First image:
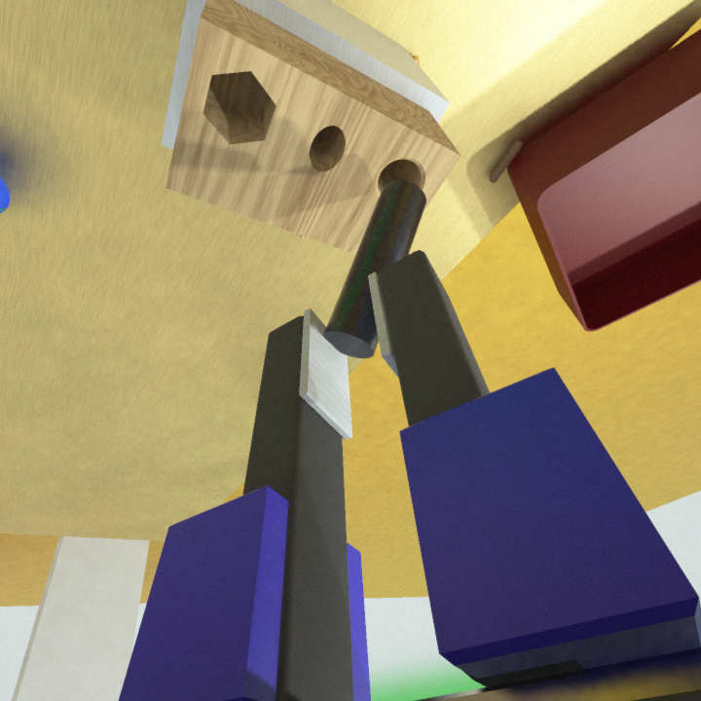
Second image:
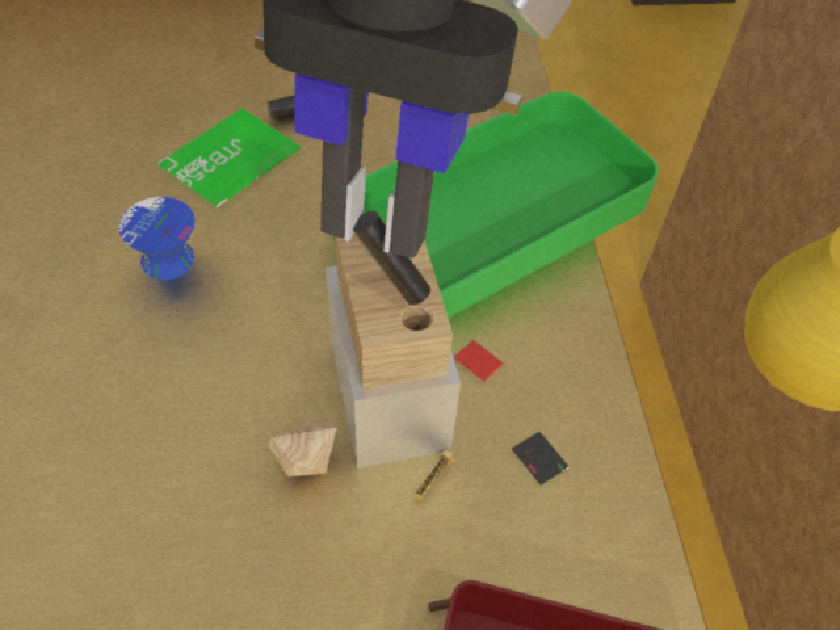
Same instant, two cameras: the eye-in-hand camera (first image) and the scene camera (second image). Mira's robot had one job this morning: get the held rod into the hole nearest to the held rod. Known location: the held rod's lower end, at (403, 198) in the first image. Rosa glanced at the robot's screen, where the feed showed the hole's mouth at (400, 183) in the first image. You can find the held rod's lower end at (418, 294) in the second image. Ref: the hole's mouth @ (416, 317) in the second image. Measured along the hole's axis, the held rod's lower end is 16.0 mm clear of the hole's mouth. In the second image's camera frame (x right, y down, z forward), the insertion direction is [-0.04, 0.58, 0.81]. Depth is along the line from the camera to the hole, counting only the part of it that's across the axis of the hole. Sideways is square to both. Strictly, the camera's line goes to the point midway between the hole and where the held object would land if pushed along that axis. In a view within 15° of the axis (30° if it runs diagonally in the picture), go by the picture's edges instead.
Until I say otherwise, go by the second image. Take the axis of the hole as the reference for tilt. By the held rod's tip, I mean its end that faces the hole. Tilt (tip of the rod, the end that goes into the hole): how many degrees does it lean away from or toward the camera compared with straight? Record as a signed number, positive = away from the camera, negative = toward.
-8.8°

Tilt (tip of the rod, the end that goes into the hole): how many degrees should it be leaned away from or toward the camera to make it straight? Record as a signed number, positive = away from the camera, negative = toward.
8.8°

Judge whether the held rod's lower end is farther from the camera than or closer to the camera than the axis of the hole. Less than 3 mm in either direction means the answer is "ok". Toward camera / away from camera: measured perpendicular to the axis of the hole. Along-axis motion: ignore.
farther

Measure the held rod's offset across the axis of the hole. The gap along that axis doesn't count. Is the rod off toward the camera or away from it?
away

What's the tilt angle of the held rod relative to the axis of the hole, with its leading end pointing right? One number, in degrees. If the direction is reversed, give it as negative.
31.4

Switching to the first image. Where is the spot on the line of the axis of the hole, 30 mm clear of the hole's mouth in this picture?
(421, 228)

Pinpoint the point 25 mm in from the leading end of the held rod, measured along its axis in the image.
(381, 256)

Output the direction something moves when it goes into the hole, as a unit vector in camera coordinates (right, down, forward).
[-0.14, -0.75, 0.65]

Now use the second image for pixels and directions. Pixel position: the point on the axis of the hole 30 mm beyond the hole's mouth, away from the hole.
(418, 284)

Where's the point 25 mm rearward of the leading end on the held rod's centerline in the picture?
(396, 263)

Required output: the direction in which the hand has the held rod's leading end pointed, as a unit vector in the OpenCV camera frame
[0.48, 0.63, 0.61]

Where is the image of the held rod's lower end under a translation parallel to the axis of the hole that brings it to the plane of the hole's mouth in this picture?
(417, 312)

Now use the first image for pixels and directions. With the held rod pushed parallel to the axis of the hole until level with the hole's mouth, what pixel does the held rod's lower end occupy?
(393, 175)

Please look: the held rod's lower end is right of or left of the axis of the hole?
left

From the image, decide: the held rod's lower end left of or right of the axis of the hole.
left
